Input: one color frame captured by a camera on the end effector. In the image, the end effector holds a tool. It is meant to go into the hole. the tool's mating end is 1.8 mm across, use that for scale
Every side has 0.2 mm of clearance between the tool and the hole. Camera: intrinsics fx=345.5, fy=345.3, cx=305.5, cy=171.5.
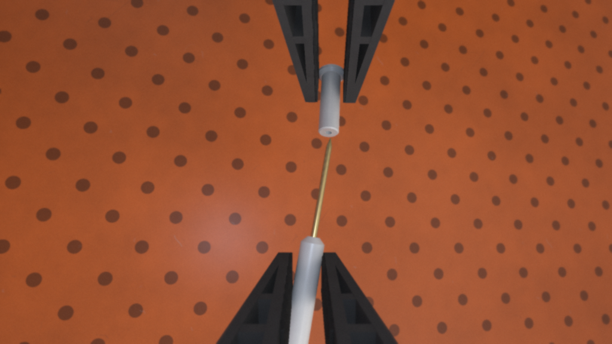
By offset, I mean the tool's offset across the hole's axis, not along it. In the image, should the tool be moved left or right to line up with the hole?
Left
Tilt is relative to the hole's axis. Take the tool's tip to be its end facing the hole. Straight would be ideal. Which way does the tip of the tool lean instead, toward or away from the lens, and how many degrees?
Toward the lens, 13°
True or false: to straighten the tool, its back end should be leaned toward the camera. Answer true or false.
true
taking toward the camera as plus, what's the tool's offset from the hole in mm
+8 mm
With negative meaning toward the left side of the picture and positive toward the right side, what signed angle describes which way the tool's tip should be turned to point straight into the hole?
-7°
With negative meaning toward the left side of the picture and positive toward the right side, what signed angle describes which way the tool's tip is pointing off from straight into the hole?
+7°
